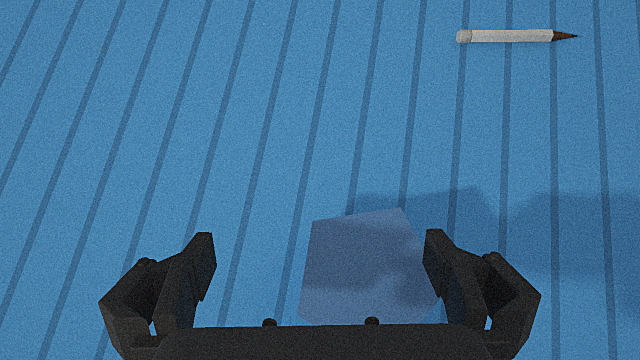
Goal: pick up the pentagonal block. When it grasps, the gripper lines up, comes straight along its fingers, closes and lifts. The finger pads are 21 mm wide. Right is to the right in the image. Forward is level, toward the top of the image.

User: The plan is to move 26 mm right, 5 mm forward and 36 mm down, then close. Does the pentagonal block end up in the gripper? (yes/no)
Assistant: yes

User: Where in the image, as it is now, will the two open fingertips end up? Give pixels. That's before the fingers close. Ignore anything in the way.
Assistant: (274, 246) and (448, 243)
